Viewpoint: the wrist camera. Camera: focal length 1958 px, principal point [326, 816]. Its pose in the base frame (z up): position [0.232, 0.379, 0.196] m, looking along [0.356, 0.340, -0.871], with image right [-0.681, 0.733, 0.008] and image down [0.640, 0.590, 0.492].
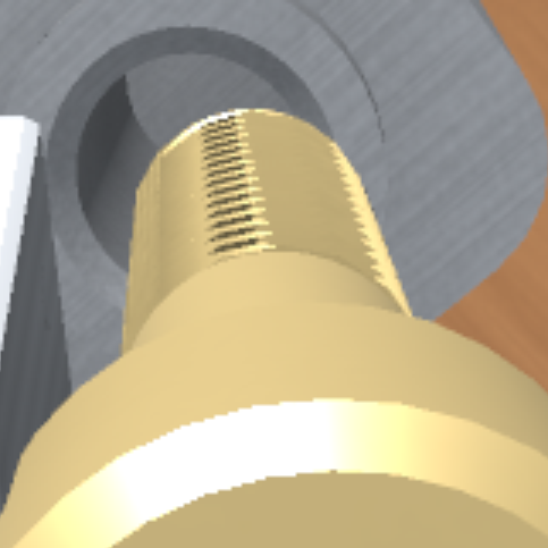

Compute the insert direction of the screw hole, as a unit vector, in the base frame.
[0.00, 0.00, -1.00]
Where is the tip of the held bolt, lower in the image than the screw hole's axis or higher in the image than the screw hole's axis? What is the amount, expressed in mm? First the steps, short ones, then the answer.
Leading end at [252, 228], screw hole at [192, 184]
Gap along the axis ≈ 9.8 mm
Pushed straight in, it lands at [256, 196]
Its miss has a component of 12.6 px down in the image
Scale that way ≈ 14.56 px/mm
Offset = 12.6 / 14.56 = 0.9 mm
Final answer: lower, 0.9 mm
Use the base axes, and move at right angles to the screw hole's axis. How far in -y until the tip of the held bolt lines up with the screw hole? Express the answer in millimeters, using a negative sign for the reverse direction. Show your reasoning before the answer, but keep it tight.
Move right ≈ -4.5 mm, along [-0.68, 0.73, 0.00]
Move down in the image ≈ -0.9 mm, along [0.73, 0.68, 0.00]
y: -4.5 × 0.73 + -0.9 × 0.68 = -3.9 mm
Final answer: +3.9
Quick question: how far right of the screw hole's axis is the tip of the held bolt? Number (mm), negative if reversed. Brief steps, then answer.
Leading end at [252, 228], screw hole at [192, 184]
Gap along the axis ≈ 9.8 mm
Pushed straight in, it lands at [256, 196]
Its miss has a component of 63.3 px right
Scale that way ≈ 14.17 px/mm
Offset = 63.3 / 14.17 = 4.5 mm
Final answer: +4.5
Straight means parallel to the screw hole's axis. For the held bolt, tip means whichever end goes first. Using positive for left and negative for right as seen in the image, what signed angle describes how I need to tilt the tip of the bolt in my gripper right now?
-3°
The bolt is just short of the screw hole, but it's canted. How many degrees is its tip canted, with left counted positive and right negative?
+3°
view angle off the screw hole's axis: 12°
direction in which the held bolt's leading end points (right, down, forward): [-0.06, -0.49, 0.87]
